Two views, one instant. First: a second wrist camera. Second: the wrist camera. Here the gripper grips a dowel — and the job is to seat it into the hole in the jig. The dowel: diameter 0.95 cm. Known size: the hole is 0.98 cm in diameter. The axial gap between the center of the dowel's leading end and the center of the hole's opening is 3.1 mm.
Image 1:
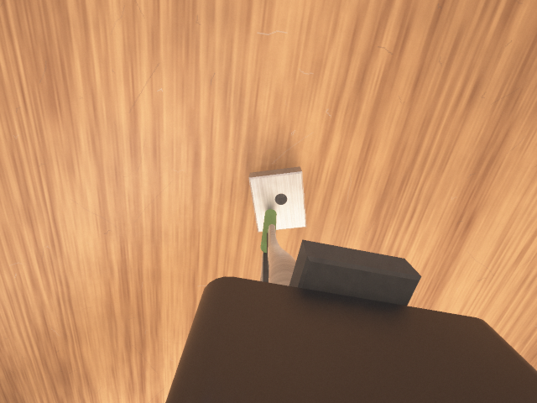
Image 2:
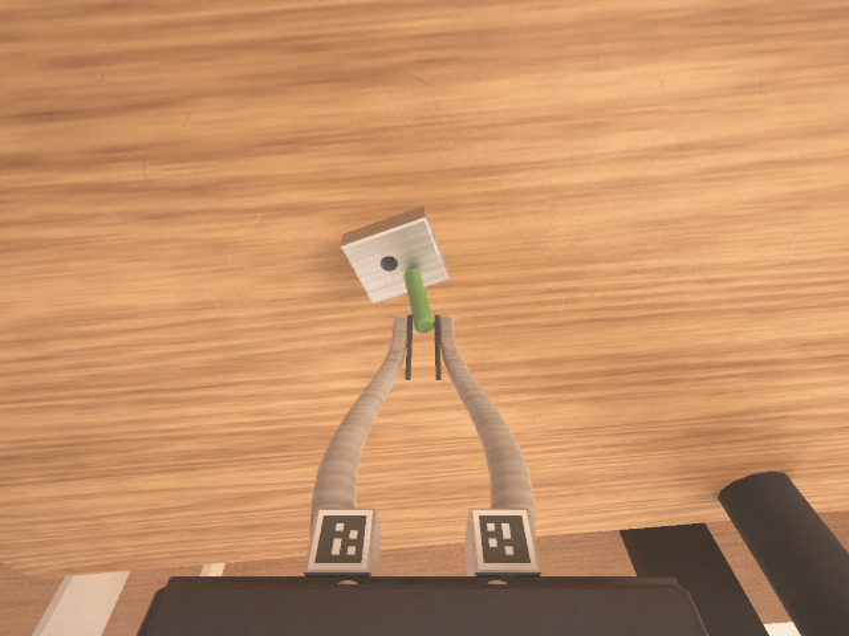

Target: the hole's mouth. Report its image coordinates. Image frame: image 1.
(281, 199)
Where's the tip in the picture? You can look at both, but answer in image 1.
(270, 213)
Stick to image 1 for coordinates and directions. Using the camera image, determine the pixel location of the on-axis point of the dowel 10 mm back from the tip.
(270, 220)
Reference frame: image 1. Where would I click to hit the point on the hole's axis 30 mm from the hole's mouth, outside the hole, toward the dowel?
(282, 215)
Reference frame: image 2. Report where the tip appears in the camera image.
(412, 274)
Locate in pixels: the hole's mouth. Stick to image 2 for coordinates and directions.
(389, 263)
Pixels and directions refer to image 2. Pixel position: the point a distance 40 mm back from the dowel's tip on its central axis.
(423, 321)
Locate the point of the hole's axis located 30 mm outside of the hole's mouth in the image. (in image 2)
(388, 296)
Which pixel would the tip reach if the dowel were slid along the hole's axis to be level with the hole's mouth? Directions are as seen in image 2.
(412, 271)
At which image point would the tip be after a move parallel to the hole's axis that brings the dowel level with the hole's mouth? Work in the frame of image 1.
(270, 211)
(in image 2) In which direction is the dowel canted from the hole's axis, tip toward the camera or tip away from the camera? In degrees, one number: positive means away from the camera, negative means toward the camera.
-1
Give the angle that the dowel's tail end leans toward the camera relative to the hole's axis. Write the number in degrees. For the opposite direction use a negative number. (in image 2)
-1
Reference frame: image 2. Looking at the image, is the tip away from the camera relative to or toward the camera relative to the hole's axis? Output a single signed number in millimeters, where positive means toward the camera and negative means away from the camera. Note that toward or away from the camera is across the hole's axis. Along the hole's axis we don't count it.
-5.3
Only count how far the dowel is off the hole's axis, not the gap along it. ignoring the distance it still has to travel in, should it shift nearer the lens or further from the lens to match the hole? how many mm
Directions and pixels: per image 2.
nearer the lens, 5.3 mm
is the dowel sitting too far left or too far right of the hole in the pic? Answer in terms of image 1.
too far left
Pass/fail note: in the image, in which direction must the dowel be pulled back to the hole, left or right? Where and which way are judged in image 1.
Right
